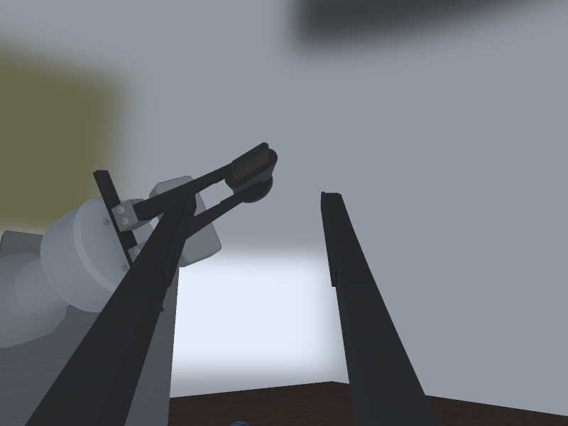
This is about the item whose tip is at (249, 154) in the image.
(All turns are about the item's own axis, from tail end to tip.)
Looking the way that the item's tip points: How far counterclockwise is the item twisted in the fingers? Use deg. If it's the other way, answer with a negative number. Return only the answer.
-9

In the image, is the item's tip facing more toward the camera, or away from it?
Toward

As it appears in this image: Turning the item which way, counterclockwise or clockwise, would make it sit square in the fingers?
Clockwise
